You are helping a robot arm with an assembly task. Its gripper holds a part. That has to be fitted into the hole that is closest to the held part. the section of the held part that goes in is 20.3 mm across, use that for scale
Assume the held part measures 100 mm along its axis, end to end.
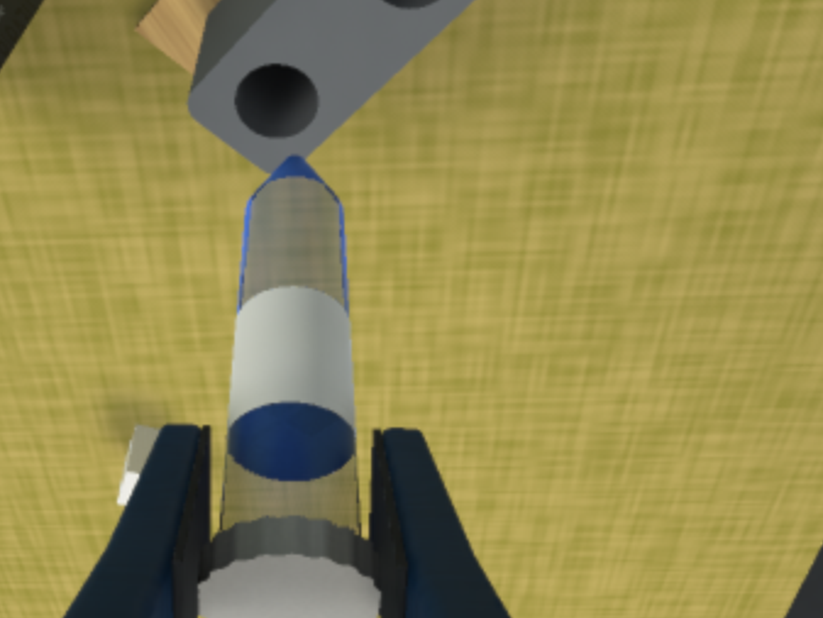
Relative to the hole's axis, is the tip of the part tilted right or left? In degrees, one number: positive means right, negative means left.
-0.2
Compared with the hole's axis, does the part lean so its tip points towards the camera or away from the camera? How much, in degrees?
Towards, 3.6°
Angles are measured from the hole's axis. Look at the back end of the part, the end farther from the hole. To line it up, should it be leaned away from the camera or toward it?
Toward it
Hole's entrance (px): (276, 102)
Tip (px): (295, 164)
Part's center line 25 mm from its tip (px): (294, 238)
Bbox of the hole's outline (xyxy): [234, 63, 318, 138]
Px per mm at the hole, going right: 4.0
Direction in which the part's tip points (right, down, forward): [0.03, -0.64, 0.77]
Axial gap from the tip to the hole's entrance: 29.2 mm
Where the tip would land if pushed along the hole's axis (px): (296, 101)
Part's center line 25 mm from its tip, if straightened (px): (293, 232)
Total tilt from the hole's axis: 3.6°
